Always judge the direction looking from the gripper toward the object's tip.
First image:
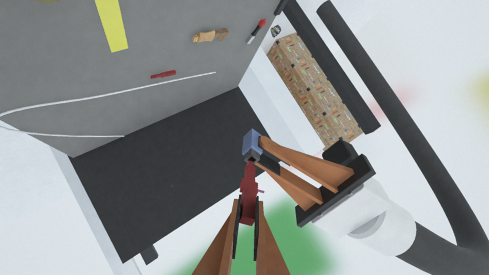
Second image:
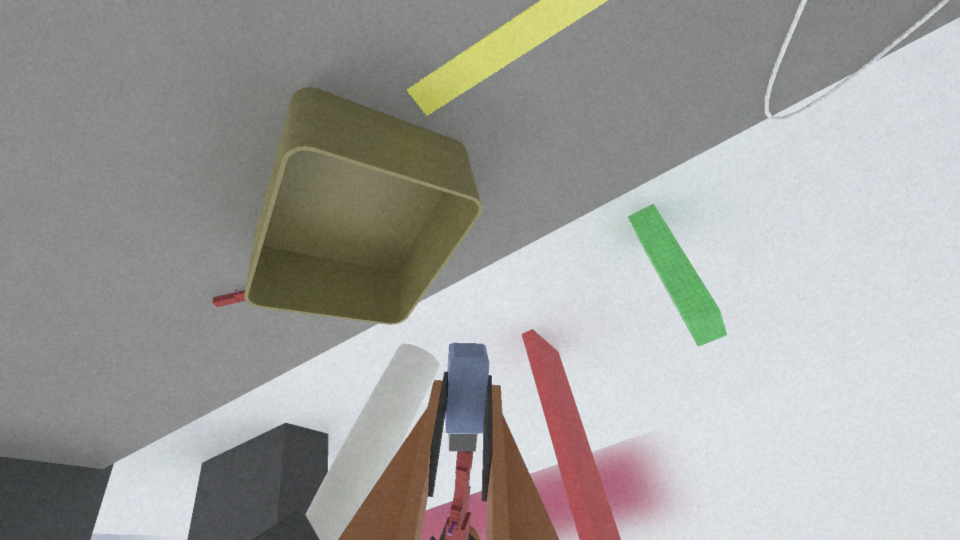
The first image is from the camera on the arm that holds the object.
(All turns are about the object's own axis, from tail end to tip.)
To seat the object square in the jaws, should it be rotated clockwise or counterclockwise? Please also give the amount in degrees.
Counterclockwise, 16°
